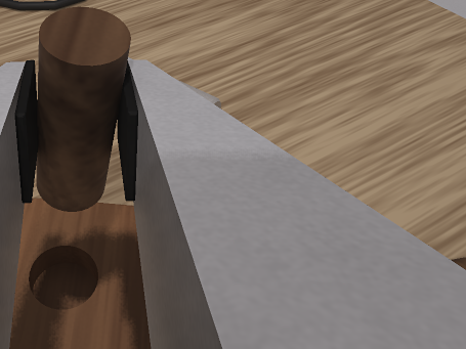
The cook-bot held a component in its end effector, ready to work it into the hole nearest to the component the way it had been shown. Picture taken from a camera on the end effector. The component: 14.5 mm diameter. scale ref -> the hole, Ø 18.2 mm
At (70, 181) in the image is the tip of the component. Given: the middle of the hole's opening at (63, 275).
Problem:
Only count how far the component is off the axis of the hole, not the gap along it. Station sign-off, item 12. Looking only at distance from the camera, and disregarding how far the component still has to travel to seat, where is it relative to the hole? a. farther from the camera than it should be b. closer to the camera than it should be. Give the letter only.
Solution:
b
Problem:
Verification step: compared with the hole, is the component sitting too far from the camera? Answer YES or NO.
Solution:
NO
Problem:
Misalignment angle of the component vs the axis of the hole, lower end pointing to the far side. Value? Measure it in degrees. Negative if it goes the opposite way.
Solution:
5
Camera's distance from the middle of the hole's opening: 14.7 cm
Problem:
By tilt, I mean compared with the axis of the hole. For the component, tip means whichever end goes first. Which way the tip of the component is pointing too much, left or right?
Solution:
It points too much to the left.
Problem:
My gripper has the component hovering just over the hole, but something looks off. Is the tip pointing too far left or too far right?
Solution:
Too far left.
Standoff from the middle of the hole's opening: 41.0 mm
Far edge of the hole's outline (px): (61, 245)
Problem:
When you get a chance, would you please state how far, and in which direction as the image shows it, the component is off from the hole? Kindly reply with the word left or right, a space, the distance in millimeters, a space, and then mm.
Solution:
right 3.5 mm
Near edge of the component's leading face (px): (73, 211)
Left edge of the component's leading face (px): (36, 183)
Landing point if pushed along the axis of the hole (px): (77, 284)
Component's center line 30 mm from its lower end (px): (80, 78)
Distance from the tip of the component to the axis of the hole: 4.5 mm
